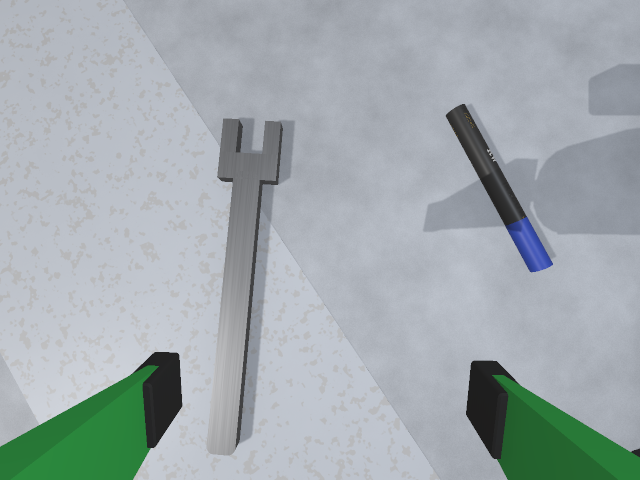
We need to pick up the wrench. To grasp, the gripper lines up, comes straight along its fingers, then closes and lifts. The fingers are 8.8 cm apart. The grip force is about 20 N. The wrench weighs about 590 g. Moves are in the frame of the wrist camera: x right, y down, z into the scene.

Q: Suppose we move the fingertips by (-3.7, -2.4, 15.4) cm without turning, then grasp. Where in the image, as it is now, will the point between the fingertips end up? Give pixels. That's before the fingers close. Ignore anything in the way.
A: (273, 266)

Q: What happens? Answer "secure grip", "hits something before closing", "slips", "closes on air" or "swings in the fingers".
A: secure grip
